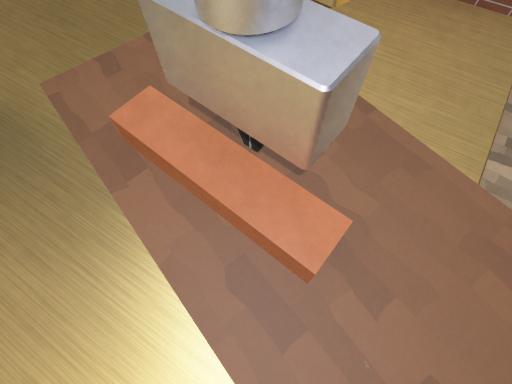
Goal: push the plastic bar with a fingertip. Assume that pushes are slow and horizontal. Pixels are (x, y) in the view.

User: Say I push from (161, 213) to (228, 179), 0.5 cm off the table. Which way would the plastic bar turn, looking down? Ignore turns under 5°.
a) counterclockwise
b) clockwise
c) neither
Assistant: c
